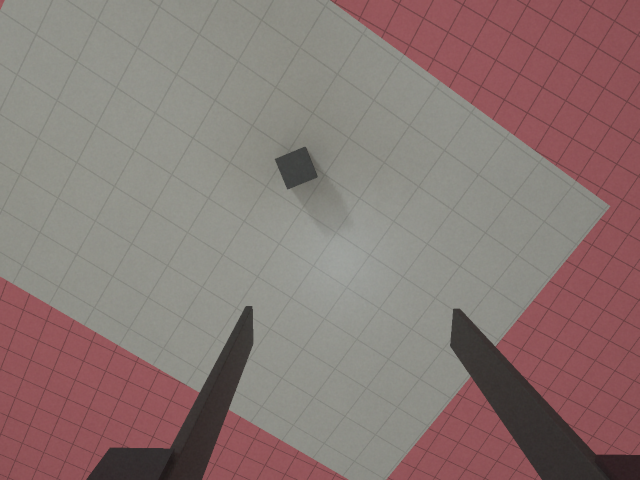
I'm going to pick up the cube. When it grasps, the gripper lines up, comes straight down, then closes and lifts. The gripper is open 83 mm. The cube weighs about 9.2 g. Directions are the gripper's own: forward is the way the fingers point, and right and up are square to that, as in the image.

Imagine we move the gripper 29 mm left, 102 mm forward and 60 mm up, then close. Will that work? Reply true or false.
false
